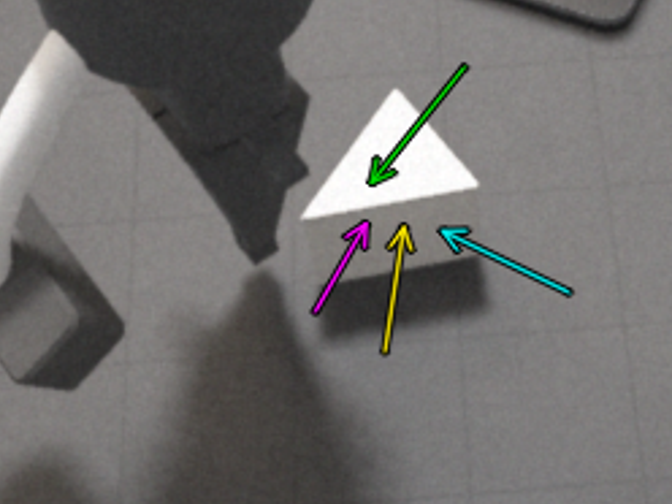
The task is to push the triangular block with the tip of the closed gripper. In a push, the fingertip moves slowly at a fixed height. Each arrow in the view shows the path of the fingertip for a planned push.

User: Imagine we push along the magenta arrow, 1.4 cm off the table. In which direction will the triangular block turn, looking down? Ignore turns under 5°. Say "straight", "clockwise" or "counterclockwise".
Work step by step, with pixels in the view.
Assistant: The push goes from [315, 311] to [366, 223].
In the view, it goes mostly up.
The center of mass is at [397, 199]. Projected to the push's height, it's at [398, 212].
The push's line passes left of the center of mass.
Pushing up, left of the center of mass, turns it clockwise.
Answer: clockwise
